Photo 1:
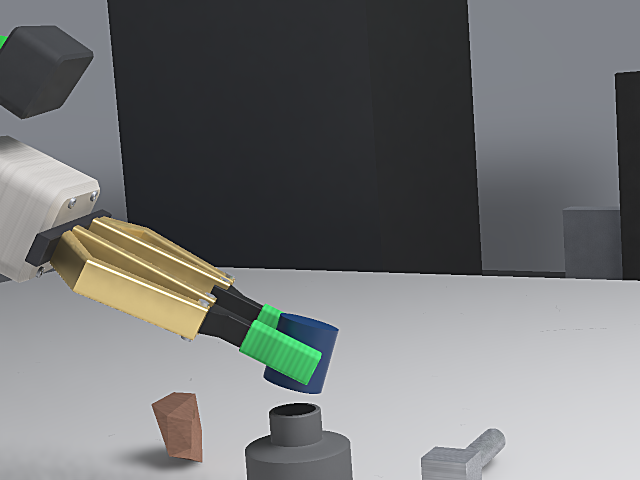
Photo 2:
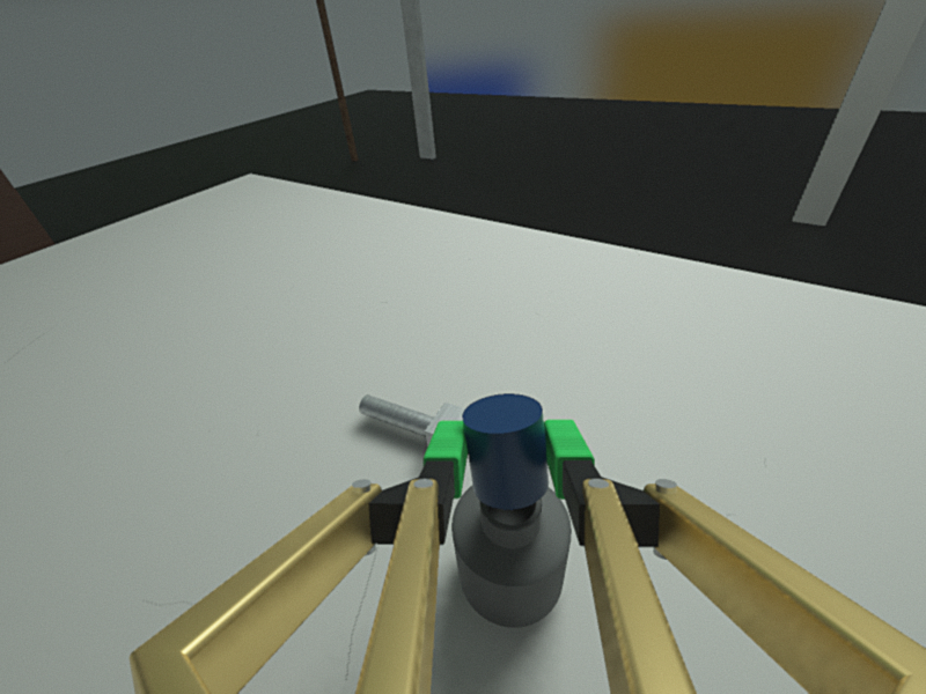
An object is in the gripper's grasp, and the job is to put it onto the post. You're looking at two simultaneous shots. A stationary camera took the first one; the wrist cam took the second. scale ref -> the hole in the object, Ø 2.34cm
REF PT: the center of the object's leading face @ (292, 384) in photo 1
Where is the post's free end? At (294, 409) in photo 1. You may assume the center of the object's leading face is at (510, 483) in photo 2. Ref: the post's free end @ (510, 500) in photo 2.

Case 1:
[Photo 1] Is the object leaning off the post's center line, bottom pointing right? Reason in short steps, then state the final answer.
Bottom at (292, 384)
20 mm back along its center line: (304, 340)
If it were straight, that would be at (288, 339)
The difference has a component of 15.5 px right
At about 2.3 px/mm, that's 15.5 / 2.3 = 6.7 mm
Its tail end leans asin(6.7 / 20) = 20° that way, so its bottom points left
So: No
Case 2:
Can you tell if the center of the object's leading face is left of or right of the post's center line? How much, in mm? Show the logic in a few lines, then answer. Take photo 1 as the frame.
Bottom at (292, 384), post at (294, 409)
Gap along the axis ≈ 11.3 mm
Pushed straight on, it lands at (294, 409)
Its miss has a component of 0.6 px left
Scale that way ≈ 2.29 px/mm
Offset = 0.6 / 2.29 = 0.3 mm
So: 0.3 mm left
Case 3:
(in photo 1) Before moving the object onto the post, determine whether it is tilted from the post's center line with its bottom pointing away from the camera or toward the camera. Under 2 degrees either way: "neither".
Toward
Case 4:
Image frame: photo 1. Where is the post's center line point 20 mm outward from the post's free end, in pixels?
(291, 365)
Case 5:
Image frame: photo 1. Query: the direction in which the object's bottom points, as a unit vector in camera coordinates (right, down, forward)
[-0.27, 0.96, 0.05]
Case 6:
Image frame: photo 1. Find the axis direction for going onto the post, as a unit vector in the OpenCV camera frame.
[0.07, 0.99, 0.12]
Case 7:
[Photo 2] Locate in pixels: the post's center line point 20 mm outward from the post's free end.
(510, 468)
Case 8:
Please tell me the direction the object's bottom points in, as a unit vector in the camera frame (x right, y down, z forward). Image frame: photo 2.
[0.14, 0.93, 0.33]
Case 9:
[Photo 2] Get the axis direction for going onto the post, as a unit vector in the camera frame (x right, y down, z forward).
[0.07, 0.77, 0.63]
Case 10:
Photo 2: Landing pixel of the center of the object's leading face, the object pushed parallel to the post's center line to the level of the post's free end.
(510, 501)
